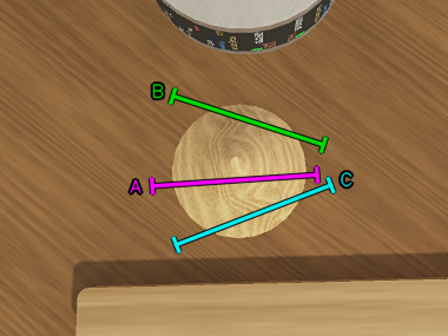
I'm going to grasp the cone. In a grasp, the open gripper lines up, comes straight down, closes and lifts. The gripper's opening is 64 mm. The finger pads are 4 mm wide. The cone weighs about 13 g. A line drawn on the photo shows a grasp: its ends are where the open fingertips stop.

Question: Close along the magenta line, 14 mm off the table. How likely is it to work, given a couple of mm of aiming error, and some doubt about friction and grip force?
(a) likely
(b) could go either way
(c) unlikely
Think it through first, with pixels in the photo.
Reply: Open fingertips: [152, 186] and [317, 174]
Way in: clear.
The fingers overlap it by 9 mm from their tips.
They meet a corner or a slope.
That's too steep for friction to hold.
Answer: c
